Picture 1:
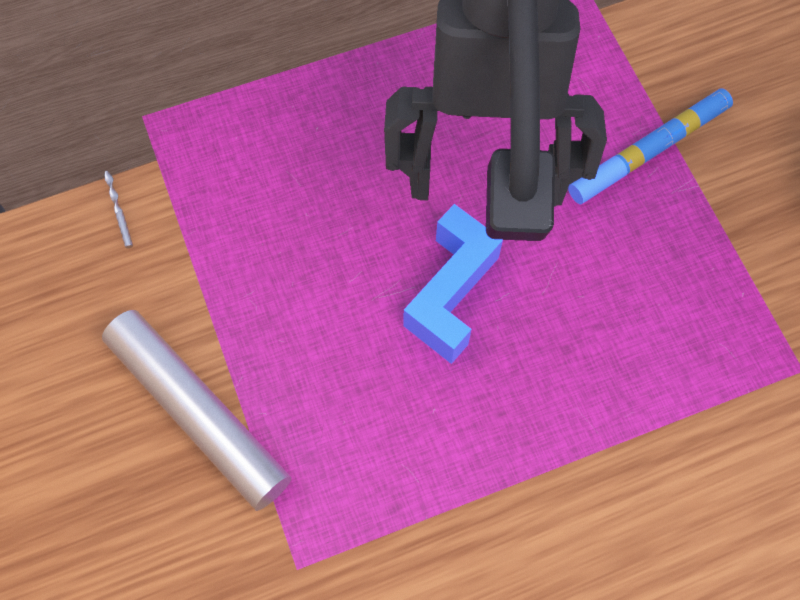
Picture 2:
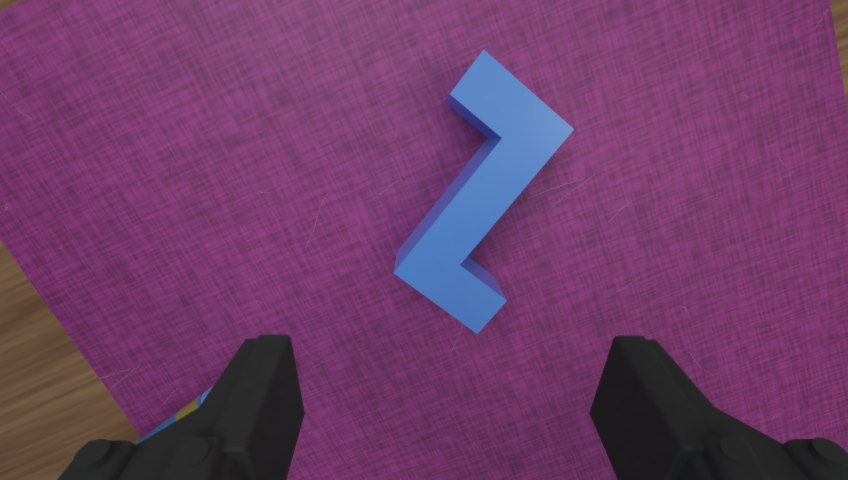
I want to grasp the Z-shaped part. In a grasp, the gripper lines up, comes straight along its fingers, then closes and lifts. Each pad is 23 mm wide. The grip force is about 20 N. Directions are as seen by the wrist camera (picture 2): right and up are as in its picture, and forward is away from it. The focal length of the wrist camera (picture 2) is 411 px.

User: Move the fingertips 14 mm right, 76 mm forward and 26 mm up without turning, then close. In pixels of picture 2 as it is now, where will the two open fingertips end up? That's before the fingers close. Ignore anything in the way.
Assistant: (387, 253) and (554, 254)

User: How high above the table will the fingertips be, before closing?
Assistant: 13 mm

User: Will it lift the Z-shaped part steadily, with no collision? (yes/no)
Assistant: yes
